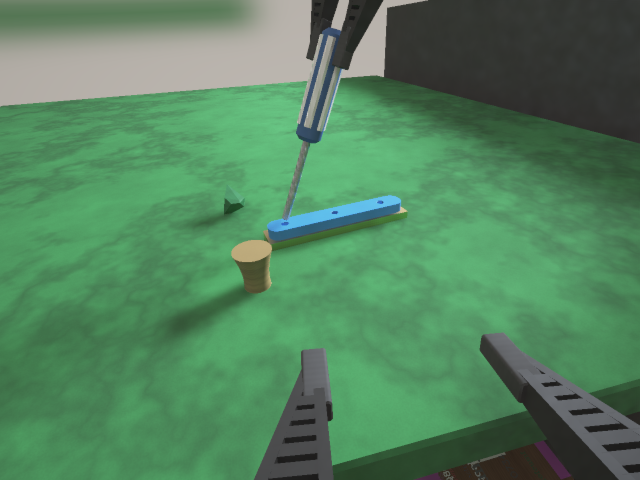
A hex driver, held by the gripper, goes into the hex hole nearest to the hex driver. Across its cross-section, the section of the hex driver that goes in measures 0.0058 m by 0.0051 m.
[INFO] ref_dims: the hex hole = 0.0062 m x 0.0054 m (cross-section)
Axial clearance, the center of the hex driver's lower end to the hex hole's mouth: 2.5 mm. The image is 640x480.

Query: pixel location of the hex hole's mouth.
(285, 223)
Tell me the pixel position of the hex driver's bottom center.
(285, 219)
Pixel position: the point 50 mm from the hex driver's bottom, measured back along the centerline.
(302, 158)
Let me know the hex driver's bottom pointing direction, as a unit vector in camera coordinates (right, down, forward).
[-0.29, 0.87, 0.40]
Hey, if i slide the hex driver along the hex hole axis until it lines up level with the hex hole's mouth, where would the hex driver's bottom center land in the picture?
(285, 221)
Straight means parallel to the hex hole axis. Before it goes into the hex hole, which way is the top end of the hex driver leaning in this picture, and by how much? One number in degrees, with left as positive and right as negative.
-20°
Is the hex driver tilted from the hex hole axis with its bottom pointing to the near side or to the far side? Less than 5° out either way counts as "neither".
neither
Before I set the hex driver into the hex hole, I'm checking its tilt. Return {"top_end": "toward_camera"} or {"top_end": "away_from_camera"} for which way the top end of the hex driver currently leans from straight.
{"top_end": "away_from_camera"}
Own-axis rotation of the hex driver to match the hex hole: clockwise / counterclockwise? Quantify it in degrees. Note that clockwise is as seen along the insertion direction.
Unclear from this view: probably between 34° clockwise and 30° counterclockwise. I'd look again from closer, or from another side.
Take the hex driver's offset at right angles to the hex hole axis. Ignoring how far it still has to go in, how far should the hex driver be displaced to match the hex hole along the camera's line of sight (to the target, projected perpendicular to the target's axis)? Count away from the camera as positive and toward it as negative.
-3.1 mm
